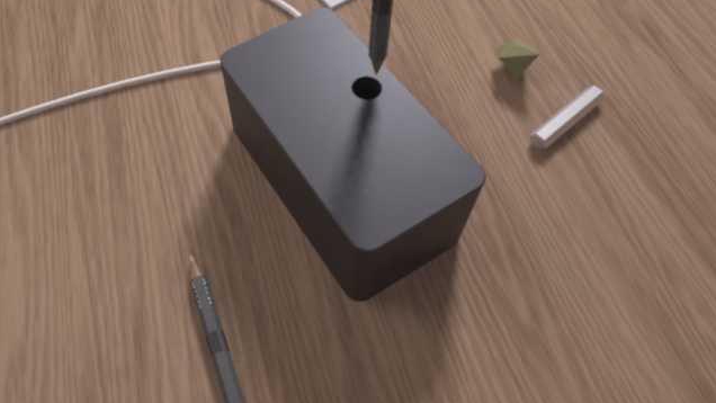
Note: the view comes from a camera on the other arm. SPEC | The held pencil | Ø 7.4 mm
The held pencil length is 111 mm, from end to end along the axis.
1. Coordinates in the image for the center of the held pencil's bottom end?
x=376, y=74

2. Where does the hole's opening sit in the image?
x=366, y=87

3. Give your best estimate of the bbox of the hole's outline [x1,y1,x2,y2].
[351, 76, 382, 99]

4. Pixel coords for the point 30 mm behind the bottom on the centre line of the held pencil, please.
x=381, y=19

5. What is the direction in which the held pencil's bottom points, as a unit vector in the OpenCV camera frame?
[0.08, 0.60, 0.80]

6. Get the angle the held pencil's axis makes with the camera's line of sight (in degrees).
42°

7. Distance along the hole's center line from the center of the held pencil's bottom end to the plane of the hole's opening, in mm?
1.9 mm

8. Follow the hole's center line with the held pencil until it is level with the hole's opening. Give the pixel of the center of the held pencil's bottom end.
x=375, y=77

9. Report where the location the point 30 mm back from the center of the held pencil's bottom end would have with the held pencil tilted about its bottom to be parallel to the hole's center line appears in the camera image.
x=382, y=21

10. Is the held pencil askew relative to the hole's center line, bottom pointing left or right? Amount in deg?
Right, 1°

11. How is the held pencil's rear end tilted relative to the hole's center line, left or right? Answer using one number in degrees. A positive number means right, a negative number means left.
-1

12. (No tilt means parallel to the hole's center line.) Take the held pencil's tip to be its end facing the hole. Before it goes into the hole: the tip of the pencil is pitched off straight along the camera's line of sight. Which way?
Toward the lens

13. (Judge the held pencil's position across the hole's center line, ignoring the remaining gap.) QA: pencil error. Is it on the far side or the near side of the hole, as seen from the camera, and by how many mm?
Far side, 5.8 mm
